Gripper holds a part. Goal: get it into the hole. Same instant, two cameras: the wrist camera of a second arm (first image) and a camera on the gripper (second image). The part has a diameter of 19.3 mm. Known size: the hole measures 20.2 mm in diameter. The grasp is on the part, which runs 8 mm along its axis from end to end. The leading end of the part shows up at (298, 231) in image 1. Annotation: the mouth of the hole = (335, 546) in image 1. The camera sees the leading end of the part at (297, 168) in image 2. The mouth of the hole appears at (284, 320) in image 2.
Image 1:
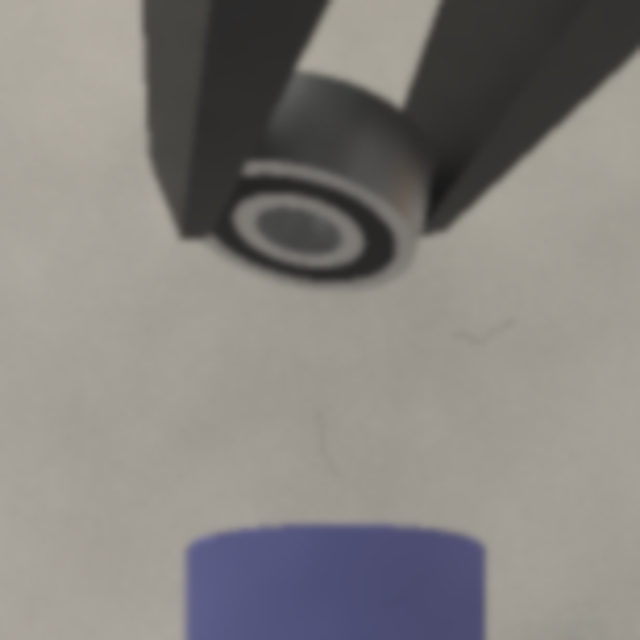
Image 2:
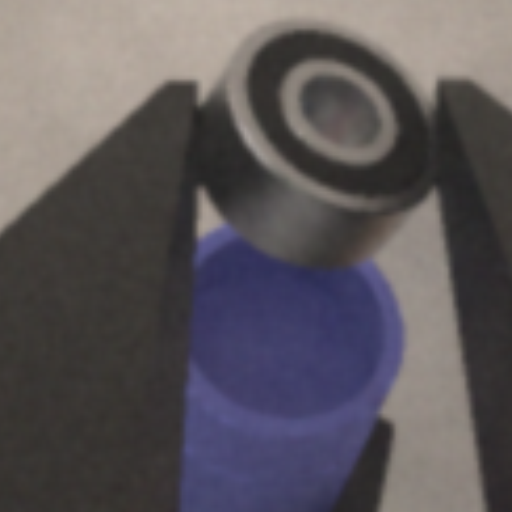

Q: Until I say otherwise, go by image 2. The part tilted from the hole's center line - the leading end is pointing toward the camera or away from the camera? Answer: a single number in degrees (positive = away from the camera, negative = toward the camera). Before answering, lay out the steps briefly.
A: Leading end at (297, 168)
10 mm back along its center line: (350, 96)
If it were straight, that would be at (320, 95)
The difference has a component of 10.9 px away from the camera
At about 9.88 px/mm, that's 10.9 / 9.88 = 1.1 mm
Its back end leans asin(1.1 / 10) = 6° that way, so its leading end points toward the camera
Answer: -6
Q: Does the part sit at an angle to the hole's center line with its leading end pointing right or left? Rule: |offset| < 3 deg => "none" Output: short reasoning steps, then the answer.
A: Leading end at (297, 168)
10 mm back along its center line: (350, 96)
If it were straight, that would be at (320, 95)
The difference has a component of 28.7 px right
At about 12.71 px/mm, that's 28.7 / 12.71 = 2.3 mm
Its back end leans asin(2.3 / 10) = 13° that way, so its leading end points left
Answer: Left
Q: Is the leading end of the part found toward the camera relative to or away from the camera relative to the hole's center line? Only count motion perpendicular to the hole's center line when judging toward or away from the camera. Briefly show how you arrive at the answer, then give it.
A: Image 2: leading end at (297, 168), hole at (284, 320)
Image 1: leading end at (298, 231), hole at (335, 546)
Let g be the gap along the axis, d the offset away from image 2's camera, and s the offset to the right in image 2
s ≈ -3.2 mm
In image 2 it looks 12.1 mm out along the axis: 0.51 g + 0.86 d + 0.02 s = 12.1
In image 1 it looks 25.5 mm out along the axis: 0.99 g - 0.15 d - 0.03 s = 25.5
Solving: g = 25.5 mm, d = -1.0 mm
Answer: Toward
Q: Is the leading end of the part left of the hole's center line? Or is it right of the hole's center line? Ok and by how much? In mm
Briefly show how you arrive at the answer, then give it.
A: Leading end at (297, 168), hole at (284, 320)
Gap along the axis ≈ 25.5 mm
Pushed straight in, it lands at (249, 319)
Its miss has a component of 32.9 px left
Scale that way ≈ 10.34 px/mm
Offset = 32.9 / 10.34 = 3.2 mm
Answer: Left, 3.2 mm
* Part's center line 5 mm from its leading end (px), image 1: (311, 176)
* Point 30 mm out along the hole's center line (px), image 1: (334, 185)
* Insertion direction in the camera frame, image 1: [0.00, 1.00, -0.05]
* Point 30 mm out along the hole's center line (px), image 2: (348, 139)
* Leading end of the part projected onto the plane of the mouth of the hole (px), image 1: (298, 544)
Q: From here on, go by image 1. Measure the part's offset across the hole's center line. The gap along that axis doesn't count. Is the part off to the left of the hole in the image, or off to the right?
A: It's off to the left.
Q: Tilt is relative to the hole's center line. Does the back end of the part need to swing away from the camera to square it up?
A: No
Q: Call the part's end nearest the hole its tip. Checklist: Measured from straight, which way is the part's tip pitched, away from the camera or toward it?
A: The tip is pitched 9° toward the camera.
